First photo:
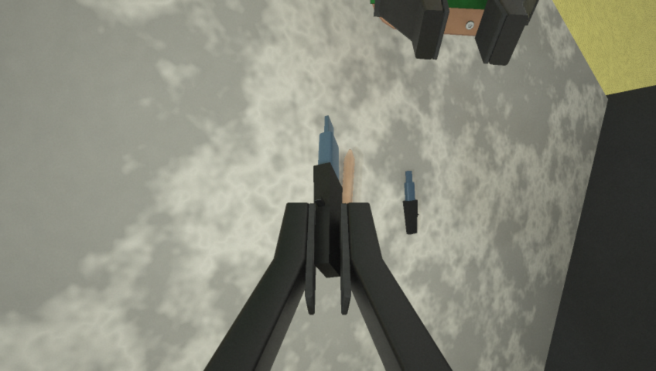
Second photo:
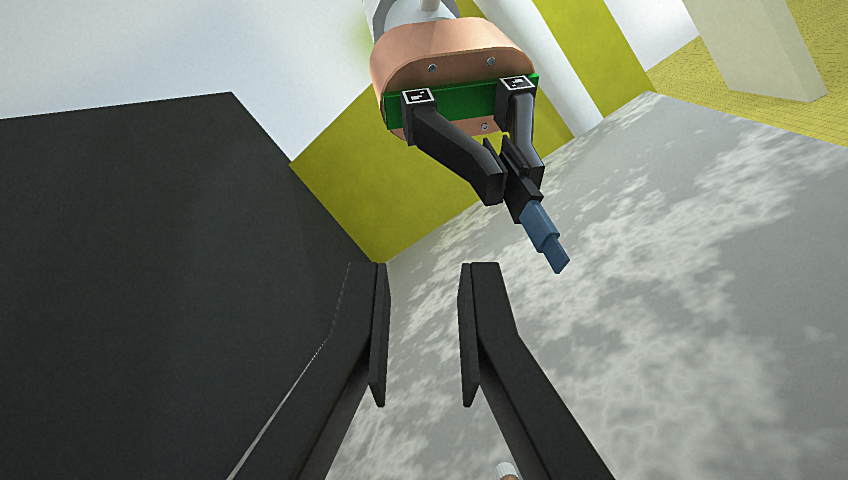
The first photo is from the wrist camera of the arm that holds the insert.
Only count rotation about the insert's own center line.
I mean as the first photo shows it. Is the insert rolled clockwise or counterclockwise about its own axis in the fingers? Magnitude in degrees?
18 degrees counterclockwise

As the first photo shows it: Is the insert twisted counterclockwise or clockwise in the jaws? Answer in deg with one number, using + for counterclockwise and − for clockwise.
18

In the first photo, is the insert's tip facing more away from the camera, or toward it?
away

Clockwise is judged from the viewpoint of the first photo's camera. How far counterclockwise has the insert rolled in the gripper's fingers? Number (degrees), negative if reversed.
18

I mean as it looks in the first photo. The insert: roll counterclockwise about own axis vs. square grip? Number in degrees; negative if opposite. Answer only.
18
